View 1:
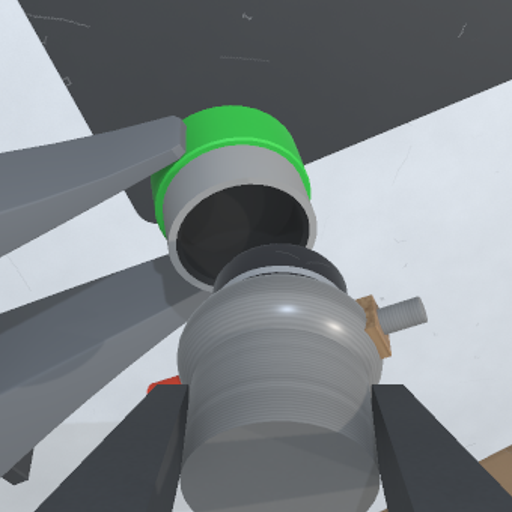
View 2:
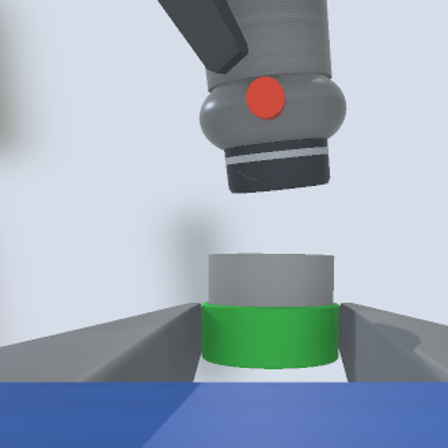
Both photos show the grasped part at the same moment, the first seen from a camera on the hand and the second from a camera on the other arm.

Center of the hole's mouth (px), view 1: (243, 239)
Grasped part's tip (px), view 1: (280, 292)
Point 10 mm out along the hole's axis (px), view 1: (253, 273)
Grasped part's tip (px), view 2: (279, 188)
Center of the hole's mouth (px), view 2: (271, 255)
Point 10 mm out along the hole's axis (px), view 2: (271, 211)
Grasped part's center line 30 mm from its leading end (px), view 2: (266, 49)
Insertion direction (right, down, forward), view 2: [-0.01, 0.99, 0.10]
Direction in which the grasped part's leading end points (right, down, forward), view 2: [0.10, 0.96, 0.27]
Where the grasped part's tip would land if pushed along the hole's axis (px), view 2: (279, 255)
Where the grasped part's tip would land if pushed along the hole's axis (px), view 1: (263, 236)
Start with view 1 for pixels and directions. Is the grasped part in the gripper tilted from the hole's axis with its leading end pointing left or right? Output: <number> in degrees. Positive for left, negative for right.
-11
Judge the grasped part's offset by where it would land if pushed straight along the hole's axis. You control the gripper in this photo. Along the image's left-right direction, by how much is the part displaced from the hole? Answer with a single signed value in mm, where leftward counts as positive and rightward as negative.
-3.7 mm
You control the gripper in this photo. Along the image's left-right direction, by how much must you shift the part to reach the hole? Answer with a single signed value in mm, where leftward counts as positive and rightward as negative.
+3.7 mm
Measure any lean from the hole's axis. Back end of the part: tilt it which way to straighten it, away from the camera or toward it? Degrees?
Away from the camera, 3°
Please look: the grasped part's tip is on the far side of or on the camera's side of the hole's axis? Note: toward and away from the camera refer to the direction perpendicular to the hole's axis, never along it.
Far side
